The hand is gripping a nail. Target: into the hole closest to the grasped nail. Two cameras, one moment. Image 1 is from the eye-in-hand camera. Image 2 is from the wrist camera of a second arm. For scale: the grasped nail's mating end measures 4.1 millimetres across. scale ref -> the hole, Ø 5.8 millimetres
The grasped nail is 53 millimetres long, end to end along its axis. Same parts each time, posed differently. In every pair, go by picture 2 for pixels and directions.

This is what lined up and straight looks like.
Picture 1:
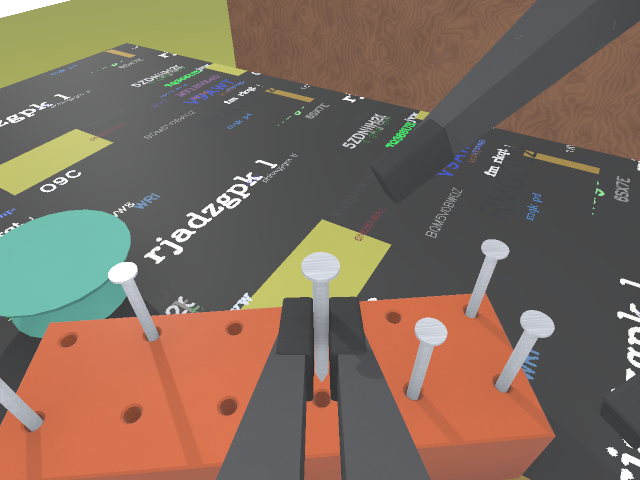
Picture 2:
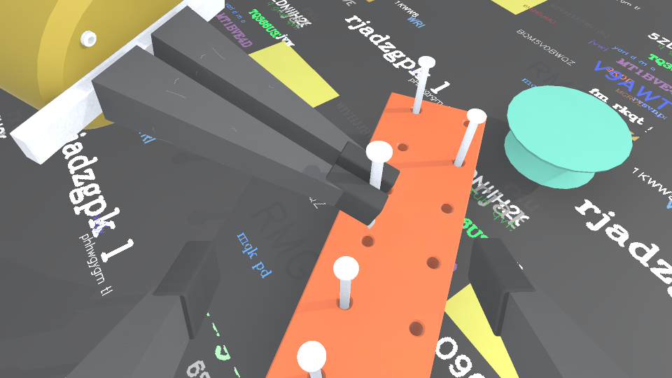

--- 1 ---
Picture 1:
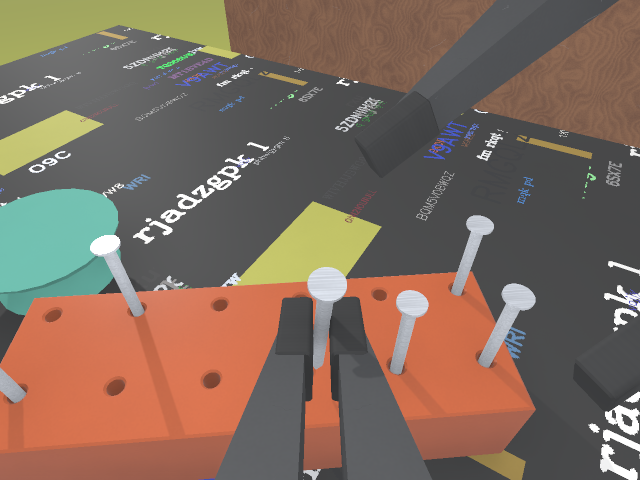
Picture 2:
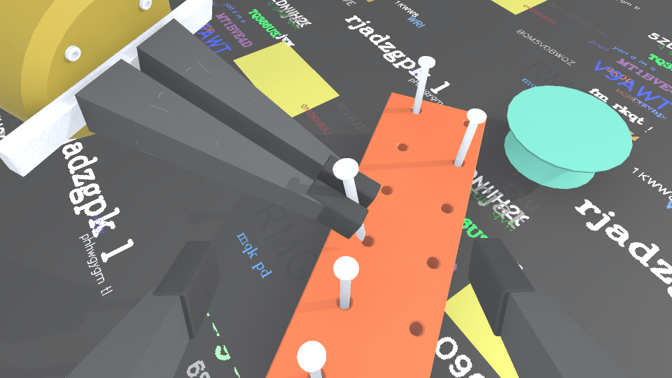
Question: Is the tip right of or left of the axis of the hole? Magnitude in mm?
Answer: left, 2 mm

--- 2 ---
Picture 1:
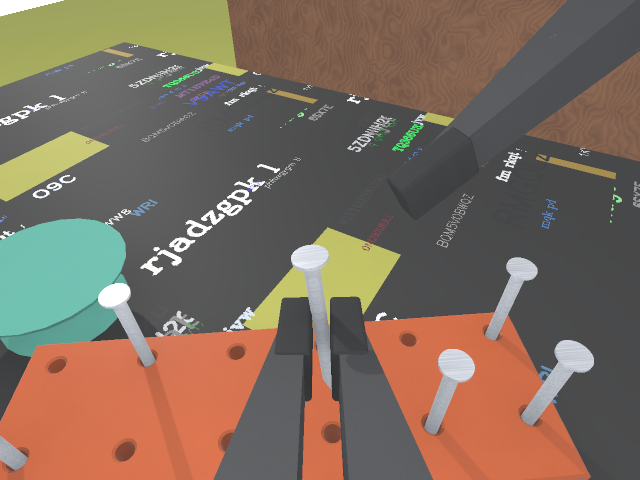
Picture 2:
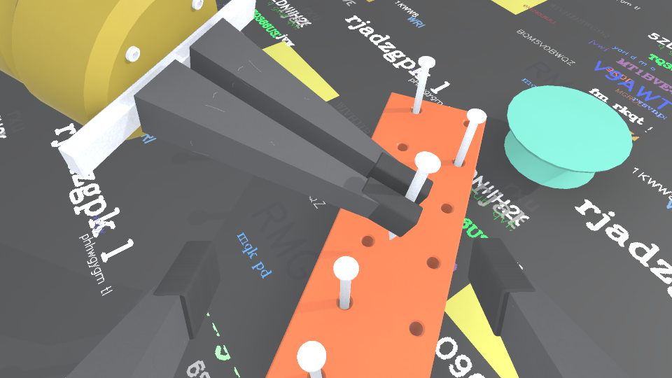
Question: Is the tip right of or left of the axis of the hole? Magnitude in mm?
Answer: right, 10 mm

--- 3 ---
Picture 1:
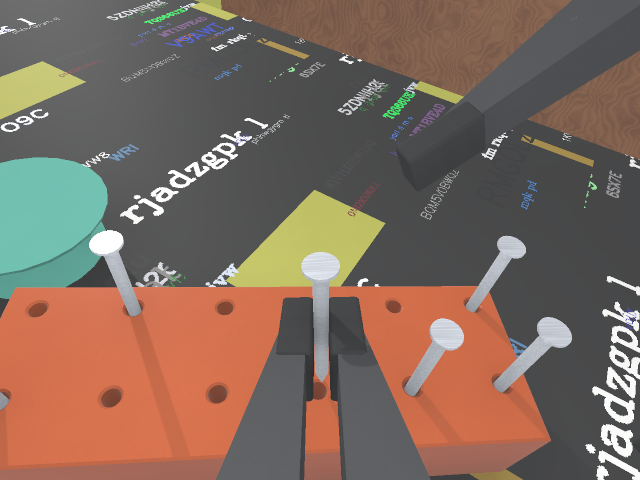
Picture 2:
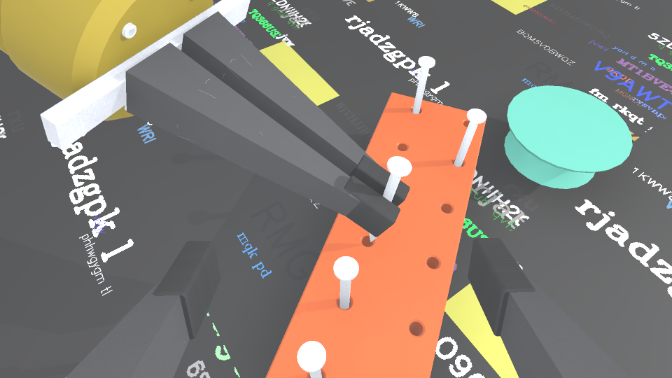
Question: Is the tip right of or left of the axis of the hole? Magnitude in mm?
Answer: right, 2 mm

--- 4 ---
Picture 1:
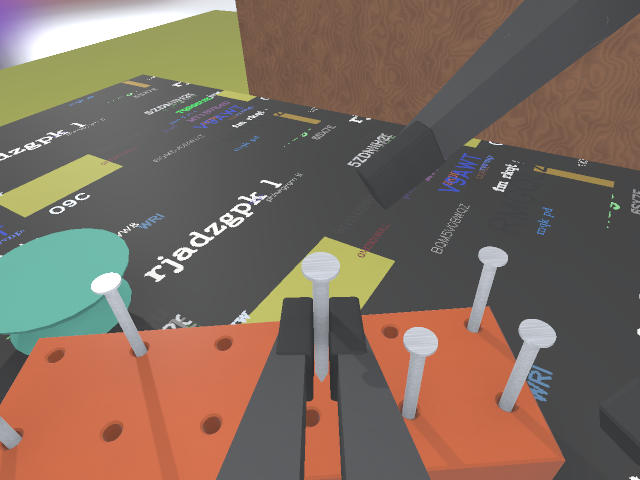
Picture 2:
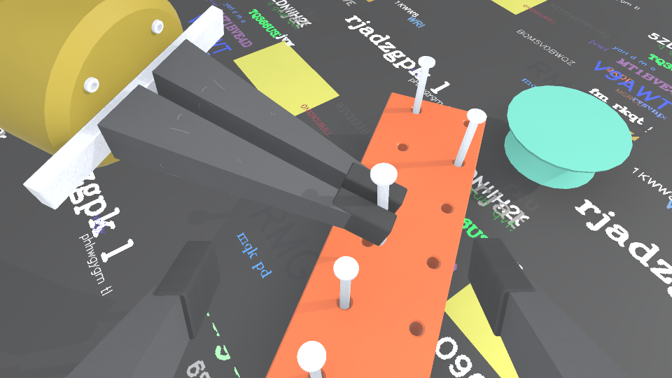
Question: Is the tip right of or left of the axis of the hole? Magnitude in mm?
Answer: right, 6 mm
